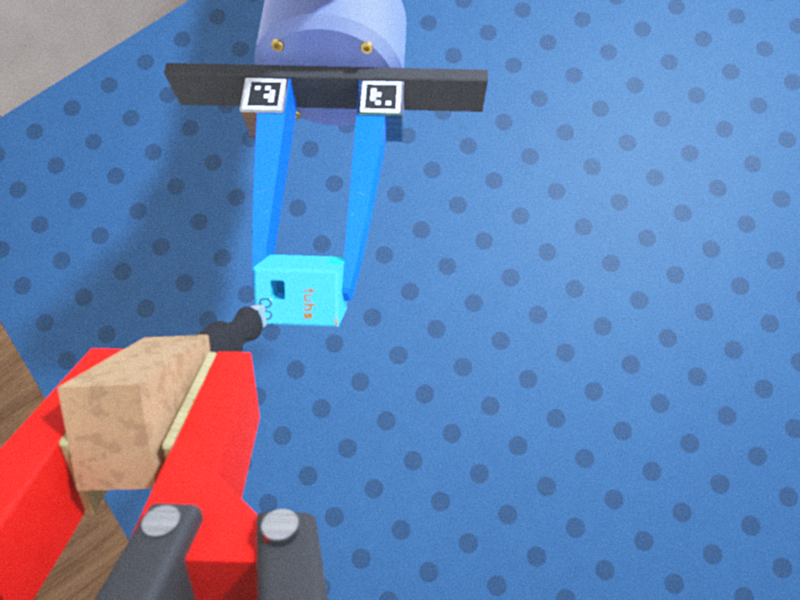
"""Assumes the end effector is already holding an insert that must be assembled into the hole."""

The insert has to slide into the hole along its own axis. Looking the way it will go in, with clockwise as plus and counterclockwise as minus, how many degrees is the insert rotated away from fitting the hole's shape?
-5°

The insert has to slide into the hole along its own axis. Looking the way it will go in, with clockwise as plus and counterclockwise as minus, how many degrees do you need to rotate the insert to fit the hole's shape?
+5°

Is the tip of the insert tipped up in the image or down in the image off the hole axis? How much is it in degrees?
Down, 2 degrees

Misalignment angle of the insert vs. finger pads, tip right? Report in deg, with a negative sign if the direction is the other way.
3

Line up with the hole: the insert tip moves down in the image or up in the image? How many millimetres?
Up, 0.3 mm

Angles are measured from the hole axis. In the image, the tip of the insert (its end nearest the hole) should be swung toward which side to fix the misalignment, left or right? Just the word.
left

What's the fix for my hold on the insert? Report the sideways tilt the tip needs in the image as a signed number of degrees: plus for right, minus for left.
-2°
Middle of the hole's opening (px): [277, 290]
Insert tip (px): [258, 315]
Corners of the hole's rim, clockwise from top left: [269, 280], [284, 280], [284, 300], [270, 299]
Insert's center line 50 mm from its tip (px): [180, 379]
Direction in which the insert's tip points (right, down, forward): [0.07, -0.21, 0.98]
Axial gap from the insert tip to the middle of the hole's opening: 26.8 mm
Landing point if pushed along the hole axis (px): [281, 291]
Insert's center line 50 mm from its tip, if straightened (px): [189, 389]
